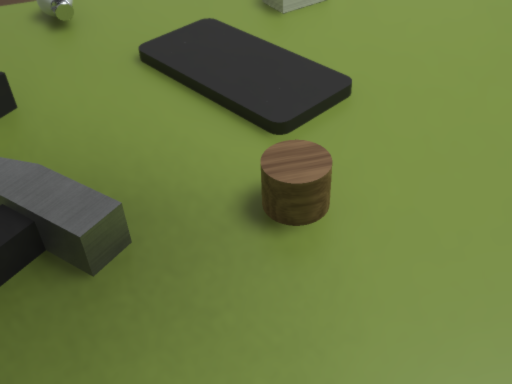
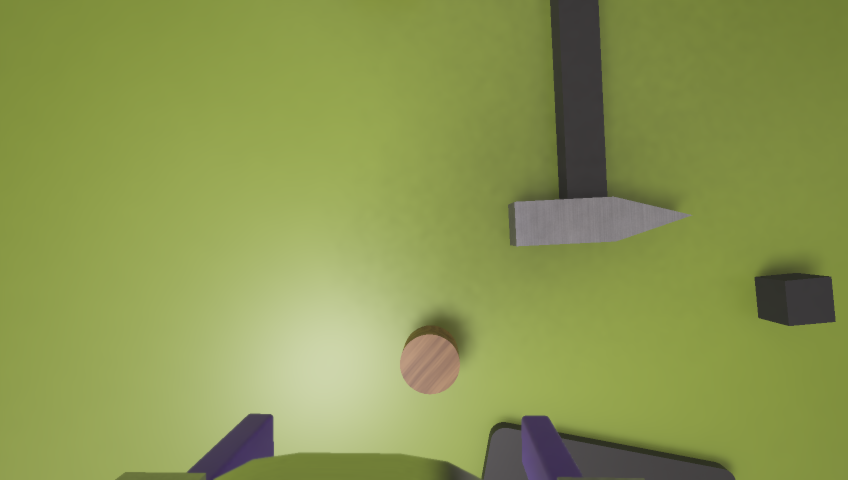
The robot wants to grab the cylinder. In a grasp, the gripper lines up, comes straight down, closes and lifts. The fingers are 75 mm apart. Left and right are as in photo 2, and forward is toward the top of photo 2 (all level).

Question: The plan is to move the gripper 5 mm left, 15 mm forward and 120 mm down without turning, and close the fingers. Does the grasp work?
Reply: No.

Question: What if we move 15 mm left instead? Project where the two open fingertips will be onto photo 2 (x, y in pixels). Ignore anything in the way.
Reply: [226, 435] and [470, 437]

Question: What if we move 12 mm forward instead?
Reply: [275, 397] and [521, 399]
